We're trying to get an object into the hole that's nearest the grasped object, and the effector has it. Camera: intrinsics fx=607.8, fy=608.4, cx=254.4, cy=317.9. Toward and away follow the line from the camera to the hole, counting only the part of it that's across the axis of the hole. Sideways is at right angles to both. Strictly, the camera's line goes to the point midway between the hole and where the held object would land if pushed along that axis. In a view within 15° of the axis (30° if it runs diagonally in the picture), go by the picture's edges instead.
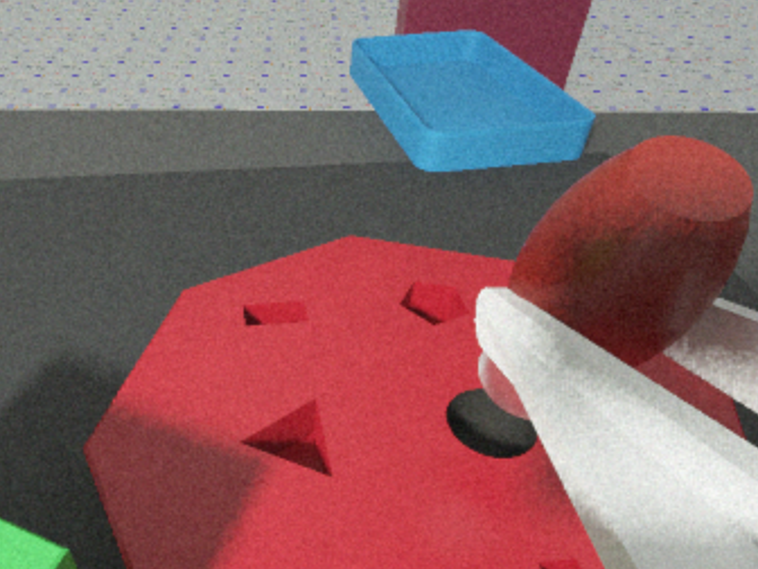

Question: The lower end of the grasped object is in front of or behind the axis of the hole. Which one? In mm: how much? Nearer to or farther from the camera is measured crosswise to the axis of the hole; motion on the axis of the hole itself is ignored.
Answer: 4.1 mm in front
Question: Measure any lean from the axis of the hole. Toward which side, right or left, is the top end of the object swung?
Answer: right
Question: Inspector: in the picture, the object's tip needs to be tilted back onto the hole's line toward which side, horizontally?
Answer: Right
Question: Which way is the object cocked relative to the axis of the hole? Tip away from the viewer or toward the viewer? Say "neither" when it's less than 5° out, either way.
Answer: Away
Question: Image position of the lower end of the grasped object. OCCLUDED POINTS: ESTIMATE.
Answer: (526, 377)
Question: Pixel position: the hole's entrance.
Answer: (491, 421)
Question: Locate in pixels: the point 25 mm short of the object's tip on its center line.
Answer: (565, 328)
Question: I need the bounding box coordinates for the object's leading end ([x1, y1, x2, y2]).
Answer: [479, 337, 573, 419]
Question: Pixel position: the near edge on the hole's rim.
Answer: (478, 453)
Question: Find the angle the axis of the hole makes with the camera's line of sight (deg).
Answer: 42.6
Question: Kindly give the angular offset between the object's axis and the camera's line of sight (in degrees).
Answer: 33.3
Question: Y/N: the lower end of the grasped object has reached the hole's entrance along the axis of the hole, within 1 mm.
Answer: No
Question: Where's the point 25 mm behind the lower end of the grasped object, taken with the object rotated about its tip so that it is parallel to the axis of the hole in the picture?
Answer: (555, 303)
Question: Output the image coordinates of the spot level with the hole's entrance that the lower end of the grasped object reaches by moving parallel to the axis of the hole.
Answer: (501, 437)
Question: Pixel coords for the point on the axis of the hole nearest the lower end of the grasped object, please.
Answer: (513, 361)
